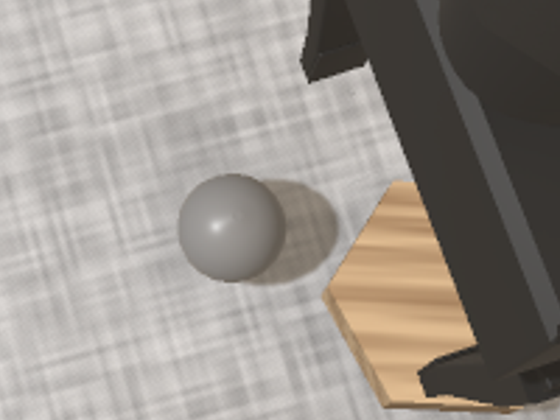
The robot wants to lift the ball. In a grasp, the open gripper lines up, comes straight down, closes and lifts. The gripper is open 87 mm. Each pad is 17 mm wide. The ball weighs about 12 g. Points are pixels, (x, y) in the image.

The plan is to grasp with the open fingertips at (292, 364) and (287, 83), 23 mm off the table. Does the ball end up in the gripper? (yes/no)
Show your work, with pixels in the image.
Way in: clear.
The fingers overlap it by 7 mm from their tips.
They meet a corner or a slope.
That's too steep for friction to hold.
Answer: no
